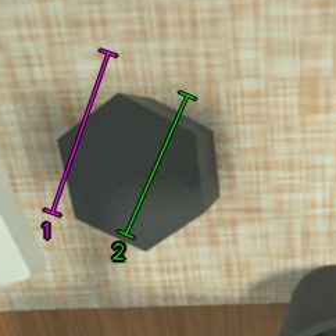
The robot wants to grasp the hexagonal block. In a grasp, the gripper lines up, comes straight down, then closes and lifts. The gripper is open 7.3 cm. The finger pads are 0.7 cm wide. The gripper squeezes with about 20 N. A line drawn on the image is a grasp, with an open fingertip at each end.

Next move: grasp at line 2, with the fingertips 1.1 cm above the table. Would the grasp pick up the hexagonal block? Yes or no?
Yes
